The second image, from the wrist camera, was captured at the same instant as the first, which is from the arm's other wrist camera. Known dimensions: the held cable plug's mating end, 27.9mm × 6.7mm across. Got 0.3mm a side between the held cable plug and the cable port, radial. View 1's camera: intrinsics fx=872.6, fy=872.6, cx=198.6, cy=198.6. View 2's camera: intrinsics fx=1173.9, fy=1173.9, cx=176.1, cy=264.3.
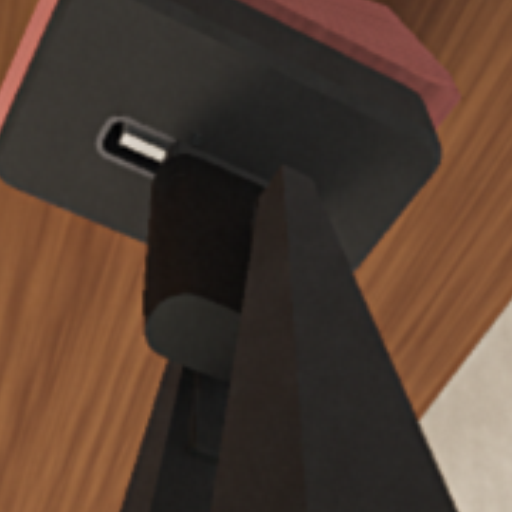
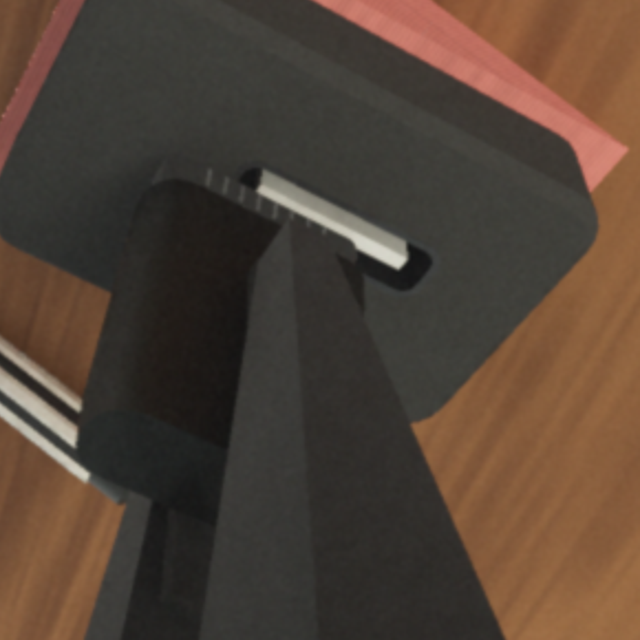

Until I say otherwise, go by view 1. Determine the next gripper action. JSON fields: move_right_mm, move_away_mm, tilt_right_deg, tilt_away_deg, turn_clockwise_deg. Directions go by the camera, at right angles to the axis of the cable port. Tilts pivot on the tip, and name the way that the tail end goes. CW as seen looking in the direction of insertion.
{"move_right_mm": -10.0, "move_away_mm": -2.6, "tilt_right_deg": -2, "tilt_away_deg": 4, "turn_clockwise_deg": 0}
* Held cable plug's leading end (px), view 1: (235,184)
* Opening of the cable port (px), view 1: (179,166)
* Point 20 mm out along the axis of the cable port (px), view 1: (173,233)
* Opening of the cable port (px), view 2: (331,231)
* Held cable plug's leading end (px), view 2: (255,213)
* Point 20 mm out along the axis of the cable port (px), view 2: (331,326)
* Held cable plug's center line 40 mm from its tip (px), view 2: (221,444)
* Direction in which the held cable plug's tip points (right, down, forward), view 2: [0.14, -0.63, 0.76]
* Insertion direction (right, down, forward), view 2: [0.10, -0.58, 0.81]
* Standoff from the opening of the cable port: 1 mm
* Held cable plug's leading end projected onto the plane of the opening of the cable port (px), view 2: (256,208)
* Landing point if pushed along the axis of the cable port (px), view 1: (235,180)
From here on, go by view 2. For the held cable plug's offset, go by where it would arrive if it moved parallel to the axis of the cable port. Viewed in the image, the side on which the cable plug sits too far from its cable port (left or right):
Left
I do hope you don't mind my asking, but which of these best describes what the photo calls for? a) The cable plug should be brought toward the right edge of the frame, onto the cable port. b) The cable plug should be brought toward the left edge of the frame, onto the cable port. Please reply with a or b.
a
